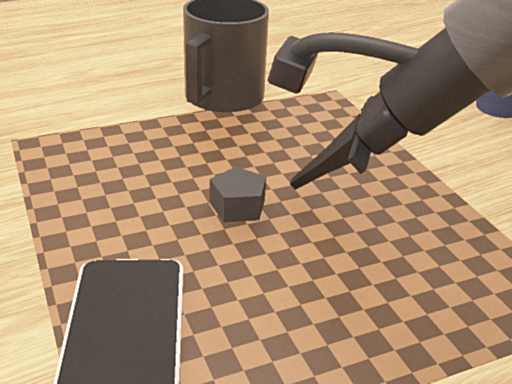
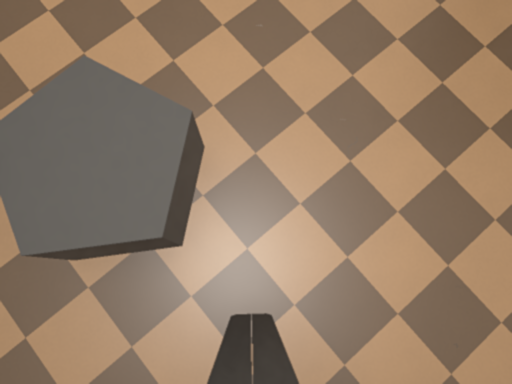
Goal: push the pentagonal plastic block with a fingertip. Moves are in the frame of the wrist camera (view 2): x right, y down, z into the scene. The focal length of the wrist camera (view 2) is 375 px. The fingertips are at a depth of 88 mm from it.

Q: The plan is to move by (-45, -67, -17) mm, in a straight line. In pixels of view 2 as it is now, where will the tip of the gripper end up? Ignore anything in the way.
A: (12, 3)

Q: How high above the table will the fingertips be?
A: 39 mm

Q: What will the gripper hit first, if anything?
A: The pentagonal plastic block

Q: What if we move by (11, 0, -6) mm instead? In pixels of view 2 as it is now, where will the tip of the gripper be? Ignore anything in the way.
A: (301, 333)

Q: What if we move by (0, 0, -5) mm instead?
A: (251, 331)
